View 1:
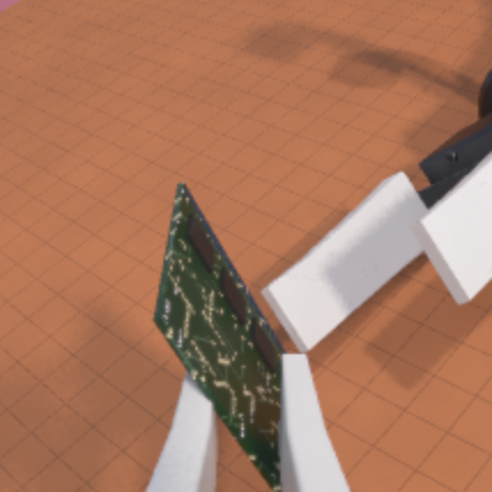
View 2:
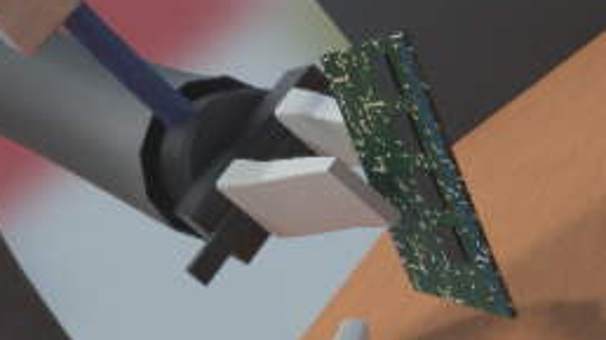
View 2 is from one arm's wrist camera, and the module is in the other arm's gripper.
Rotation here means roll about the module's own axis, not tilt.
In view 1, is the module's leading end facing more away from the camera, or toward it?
Away
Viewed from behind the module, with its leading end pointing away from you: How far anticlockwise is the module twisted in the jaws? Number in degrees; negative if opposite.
27
